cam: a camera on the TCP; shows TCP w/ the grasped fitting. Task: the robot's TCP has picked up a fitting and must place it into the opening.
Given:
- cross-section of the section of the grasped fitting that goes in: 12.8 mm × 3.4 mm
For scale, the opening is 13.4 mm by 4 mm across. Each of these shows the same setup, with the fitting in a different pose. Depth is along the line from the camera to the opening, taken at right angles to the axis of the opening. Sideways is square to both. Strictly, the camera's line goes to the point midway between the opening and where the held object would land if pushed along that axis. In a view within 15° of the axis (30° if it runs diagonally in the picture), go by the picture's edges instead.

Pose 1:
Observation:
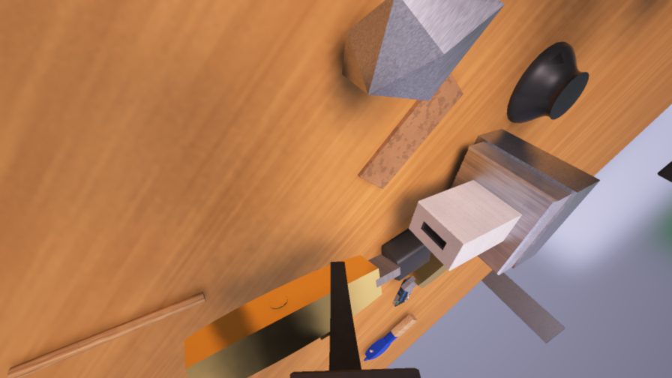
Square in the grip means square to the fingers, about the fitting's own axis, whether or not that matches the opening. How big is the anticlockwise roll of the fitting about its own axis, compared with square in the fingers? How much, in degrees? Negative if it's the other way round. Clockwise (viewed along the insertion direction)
19

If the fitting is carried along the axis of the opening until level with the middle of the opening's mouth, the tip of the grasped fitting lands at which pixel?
[438, 240]

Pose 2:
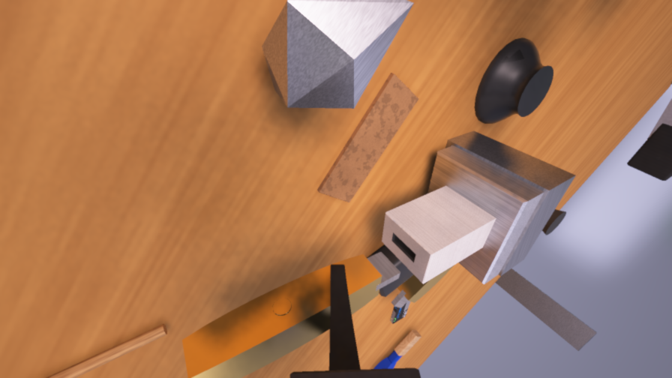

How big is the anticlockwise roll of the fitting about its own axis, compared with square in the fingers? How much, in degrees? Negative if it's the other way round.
0

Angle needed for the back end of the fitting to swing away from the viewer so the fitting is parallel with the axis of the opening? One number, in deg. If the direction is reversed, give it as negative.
2

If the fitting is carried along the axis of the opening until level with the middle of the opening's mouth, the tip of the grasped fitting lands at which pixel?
[409, 253]

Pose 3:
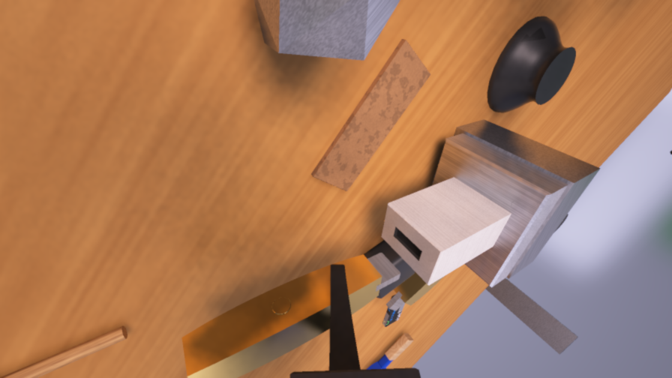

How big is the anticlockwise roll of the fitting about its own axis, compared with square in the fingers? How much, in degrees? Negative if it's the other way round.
0

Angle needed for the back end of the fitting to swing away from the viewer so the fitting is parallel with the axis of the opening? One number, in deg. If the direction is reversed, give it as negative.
0

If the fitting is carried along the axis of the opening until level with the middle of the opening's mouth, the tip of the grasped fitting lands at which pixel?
[397, 261]

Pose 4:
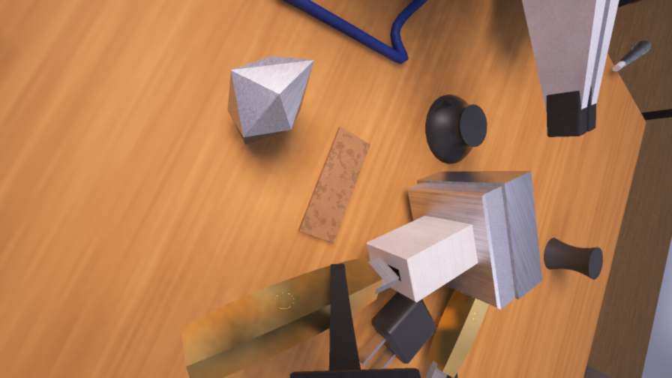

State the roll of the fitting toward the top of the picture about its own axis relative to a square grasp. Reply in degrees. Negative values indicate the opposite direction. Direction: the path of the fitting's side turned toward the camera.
0

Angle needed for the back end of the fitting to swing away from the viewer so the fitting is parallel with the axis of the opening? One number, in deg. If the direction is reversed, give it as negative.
5

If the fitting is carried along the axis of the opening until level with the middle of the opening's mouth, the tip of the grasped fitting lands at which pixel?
[393, 267]

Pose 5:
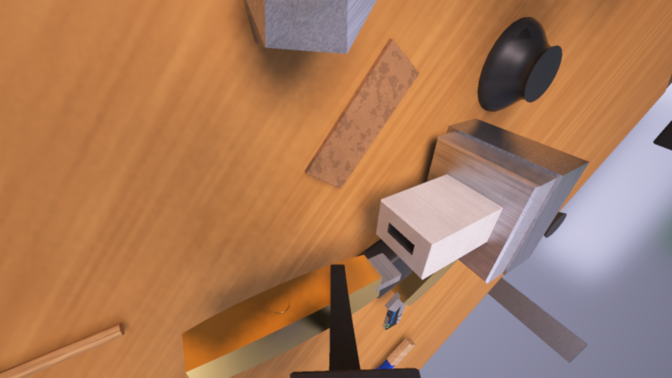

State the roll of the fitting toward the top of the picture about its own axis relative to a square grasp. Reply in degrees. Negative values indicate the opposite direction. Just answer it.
0

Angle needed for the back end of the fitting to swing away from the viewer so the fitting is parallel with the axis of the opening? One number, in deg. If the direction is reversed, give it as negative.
-2

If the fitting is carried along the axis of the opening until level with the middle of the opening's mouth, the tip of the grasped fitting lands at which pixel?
[396, 262]

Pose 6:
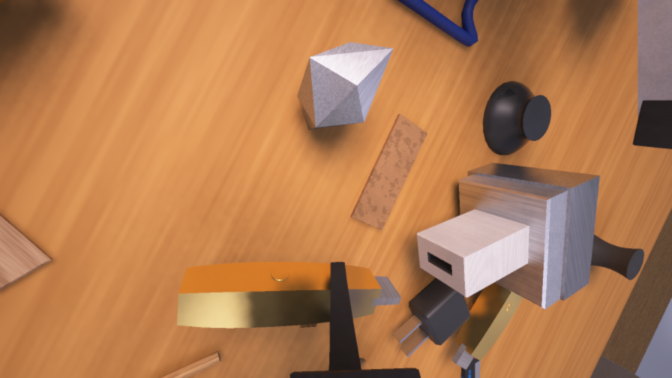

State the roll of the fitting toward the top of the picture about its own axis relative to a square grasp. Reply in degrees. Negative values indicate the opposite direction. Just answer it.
13

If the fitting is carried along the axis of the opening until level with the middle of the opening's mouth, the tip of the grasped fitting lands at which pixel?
[442, 265]

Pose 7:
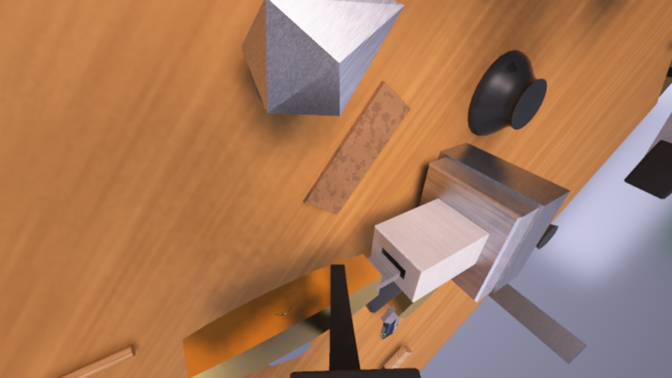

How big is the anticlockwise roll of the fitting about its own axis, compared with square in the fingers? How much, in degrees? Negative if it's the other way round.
0

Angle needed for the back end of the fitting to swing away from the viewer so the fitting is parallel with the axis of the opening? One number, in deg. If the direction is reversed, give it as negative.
0

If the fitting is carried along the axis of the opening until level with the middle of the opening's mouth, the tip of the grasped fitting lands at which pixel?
[392, 262]

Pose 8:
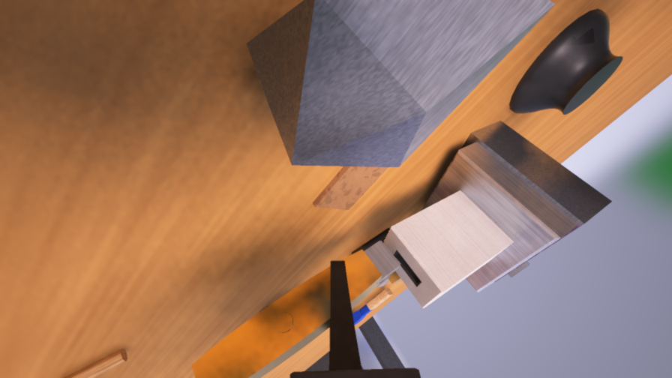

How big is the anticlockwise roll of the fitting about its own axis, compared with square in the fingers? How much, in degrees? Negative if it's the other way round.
-15

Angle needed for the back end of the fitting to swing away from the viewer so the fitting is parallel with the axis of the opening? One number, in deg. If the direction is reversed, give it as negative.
-7

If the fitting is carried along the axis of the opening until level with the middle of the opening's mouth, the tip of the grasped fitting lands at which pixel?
[391, 252]
